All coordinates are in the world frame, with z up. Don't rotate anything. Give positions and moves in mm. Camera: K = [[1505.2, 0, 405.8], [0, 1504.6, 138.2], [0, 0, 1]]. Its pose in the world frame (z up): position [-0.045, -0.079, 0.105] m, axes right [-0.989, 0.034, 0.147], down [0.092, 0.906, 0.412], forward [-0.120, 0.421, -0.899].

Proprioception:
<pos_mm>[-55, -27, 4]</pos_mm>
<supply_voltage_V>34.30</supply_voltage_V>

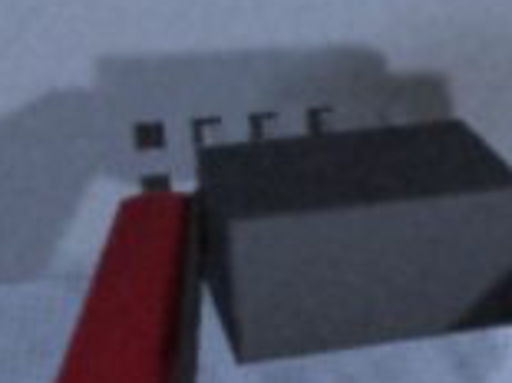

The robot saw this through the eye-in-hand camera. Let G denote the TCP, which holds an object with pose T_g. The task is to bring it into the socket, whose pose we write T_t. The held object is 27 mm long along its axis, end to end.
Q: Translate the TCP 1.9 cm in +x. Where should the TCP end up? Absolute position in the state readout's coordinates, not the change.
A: [-36, -27, 4]
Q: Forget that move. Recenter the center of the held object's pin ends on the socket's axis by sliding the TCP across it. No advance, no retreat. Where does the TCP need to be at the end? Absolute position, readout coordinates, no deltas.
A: [-50, -25, 4]
